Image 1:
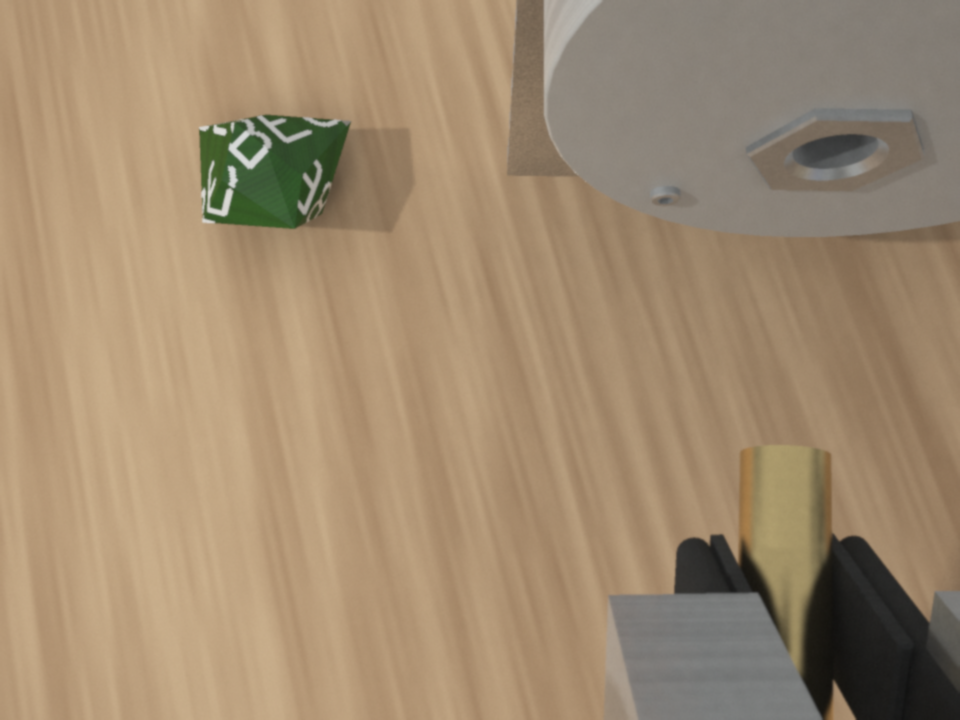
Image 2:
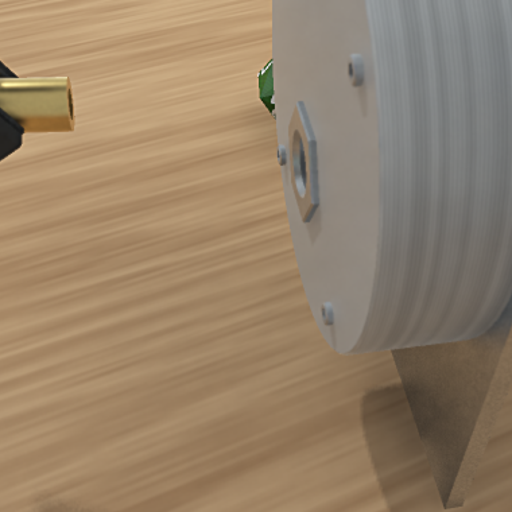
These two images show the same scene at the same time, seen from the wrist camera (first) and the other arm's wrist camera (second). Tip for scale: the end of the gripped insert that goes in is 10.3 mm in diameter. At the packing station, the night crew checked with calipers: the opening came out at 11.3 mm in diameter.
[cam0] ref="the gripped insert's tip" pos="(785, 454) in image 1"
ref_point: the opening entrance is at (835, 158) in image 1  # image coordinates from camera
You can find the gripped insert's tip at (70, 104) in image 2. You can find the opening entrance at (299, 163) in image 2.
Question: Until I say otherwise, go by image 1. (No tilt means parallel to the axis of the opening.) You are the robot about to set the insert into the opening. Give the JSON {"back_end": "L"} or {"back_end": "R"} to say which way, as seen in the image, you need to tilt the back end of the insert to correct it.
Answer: {"back_end": "R"}
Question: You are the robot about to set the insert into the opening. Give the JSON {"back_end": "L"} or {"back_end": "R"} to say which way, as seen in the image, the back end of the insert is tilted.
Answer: {"back_end": "L"}
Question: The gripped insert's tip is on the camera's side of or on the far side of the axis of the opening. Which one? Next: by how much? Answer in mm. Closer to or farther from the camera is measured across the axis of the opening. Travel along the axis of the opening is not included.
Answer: Camera's side, 12.7 mm
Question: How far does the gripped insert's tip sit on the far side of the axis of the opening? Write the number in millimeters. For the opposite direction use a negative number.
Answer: -12.7
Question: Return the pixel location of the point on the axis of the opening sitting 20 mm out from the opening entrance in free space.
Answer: (847, 295)
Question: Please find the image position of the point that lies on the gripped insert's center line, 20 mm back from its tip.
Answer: (784, 629)
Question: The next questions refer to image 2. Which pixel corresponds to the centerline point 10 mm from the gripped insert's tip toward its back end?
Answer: (17, 105)
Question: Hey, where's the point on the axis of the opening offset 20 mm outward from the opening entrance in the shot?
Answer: (200, 172)
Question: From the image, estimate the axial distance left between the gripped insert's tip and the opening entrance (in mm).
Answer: 43.2 mm
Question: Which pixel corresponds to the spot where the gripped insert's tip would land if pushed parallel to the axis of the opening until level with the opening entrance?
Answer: (289, 89)
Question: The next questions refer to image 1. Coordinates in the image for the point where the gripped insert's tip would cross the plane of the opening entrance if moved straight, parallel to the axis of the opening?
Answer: (762, 124)
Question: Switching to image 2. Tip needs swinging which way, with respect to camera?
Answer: Away from the camera.
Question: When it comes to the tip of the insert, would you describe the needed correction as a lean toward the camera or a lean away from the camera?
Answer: Away
